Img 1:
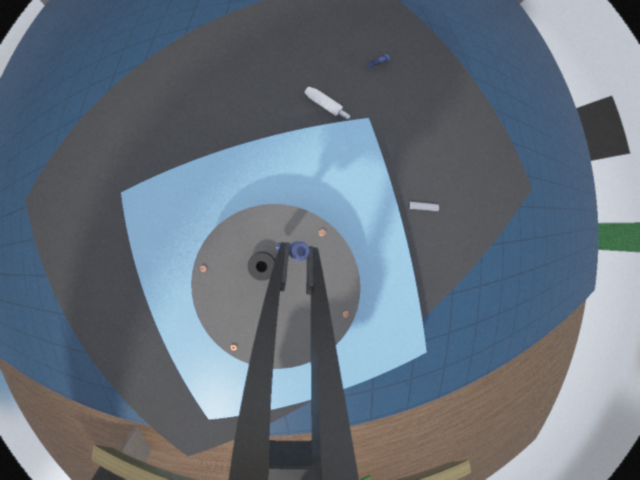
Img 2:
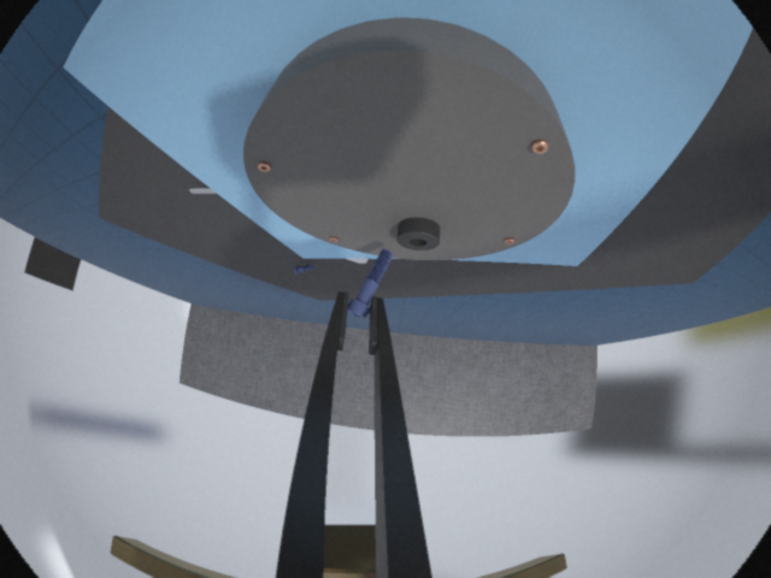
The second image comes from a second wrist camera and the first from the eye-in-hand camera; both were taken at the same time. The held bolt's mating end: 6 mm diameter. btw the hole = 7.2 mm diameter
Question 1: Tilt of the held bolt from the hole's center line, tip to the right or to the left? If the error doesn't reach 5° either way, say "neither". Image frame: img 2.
Right
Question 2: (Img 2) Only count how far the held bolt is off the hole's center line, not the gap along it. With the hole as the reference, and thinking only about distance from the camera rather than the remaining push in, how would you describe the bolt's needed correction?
Closer to the camera
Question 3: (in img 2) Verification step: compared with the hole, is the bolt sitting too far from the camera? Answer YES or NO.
YES
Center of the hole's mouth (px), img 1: [261, 266]
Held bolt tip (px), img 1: [280, 247]
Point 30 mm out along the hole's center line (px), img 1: [256, 275]
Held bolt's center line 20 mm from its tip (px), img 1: [292, 249]
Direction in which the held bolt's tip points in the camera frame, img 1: [-0.48, -0.04, 0.88]
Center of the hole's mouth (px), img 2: [418, 242]
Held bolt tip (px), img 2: [387, 252]
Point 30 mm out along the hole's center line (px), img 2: [411, 316]
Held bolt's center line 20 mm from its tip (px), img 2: [367, 292]
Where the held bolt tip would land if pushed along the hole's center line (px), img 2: [387, 250]
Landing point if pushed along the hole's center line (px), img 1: [280, 247]
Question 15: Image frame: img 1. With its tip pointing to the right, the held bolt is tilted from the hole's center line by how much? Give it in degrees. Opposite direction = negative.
-19
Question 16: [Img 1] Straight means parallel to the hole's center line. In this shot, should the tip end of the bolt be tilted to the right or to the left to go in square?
It should be tilted to the right.
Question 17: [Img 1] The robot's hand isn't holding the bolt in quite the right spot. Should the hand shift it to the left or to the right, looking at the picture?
It should shift it to the left.
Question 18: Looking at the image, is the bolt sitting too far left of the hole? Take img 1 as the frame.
No
